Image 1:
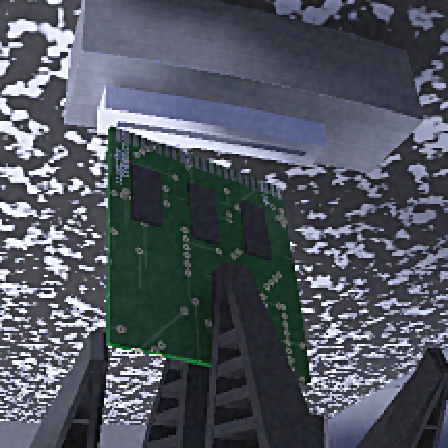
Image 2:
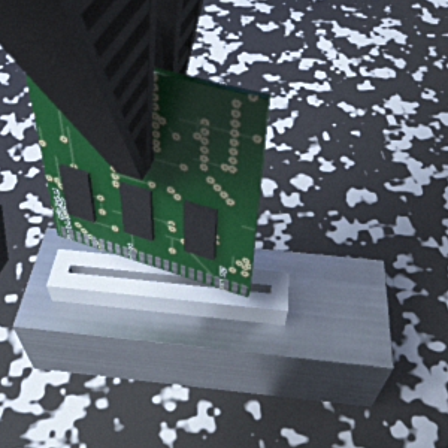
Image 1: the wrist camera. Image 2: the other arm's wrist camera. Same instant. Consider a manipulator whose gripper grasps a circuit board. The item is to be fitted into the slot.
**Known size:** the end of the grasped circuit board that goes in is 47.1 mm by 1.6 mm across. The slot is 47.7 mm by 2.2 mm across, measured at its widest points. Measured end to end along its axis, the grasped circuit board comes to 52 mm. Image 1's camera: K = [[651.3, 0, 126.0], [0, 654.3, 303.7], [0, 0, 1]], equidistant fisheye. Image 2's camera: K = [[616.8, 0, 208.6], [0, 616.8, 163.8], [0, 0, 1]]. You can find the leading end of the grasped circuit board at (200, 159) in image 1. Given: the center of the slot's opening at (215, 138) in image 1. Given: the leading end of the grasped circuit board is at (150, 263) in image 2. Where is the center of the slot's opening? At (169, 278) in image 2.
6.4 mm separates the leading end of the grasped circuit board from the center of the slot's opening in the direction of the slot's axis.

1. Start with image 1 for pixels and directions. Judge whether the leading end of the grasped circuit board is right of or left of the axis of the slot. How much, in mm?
3.9 mm left
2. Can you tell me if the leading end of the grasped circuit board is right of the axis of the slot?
No
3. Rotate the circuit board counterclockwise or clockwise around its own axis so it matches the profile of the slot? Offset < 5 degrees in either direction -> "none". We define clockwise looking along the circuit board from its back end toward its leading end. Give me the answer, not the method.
Counterclockwise
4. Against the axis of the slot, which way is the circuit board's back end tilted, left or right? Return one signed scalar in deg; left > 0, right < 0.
-3
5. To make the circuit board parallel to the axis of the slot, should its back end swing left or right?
Left
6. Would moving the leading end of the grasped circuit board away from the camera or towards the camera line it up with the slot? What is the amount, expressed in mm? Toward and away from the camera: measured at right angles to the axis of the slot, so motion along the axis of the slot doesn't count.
1.2 mm away
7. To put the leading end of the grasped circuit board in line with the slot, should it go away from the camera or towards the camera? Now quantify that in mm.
1.2 mm away
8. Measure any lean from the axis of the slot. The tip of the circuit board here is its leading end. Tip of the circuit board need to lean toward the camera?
Yes
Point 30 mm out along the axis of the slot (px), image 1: (221, 252)
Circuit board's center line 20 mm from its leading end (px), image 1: (207, 229)
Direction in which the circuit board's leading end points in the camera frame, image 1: [-0.01, -0.88, 0.47]
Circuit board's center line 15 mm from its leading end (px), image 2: (147, 216)
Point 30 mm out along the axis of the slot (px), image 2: (163, 200)
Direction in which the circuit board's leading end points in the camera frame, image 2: [-0.02, 0.76, 0.65]
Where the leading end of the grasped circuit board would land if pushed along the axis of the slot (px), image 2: (151, 278)
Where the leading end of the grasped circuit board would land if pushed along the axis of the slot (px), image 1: (199, 136)
